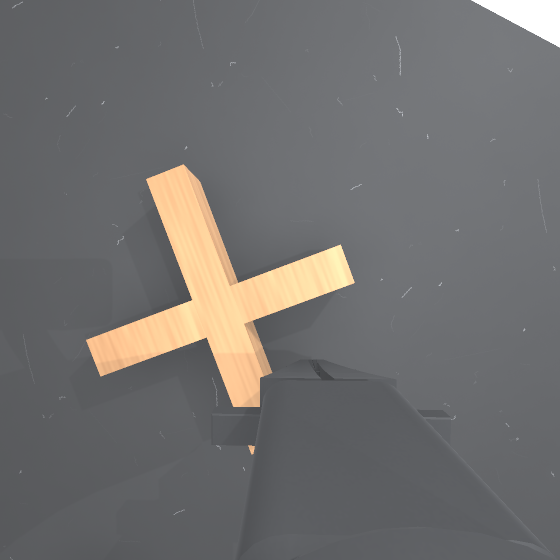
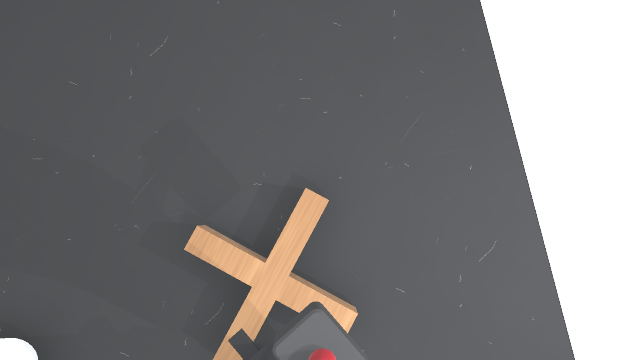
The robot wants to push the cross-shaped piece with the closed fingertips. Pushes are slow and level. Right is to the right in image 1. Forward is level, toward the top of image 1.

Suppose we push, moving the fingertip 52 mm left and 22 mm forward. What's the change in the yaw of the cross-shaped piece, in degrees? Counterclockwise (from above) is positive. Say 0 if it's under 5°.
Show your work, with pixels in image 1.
The push goes from (311, 366) to (230, 331).
In image 1, it goes mostly left.
The center of mass is at (224, 308).
The push's line passes below the center of mass.
Pushing left, below the center of mass, turns it clockwise.
Answer: -19
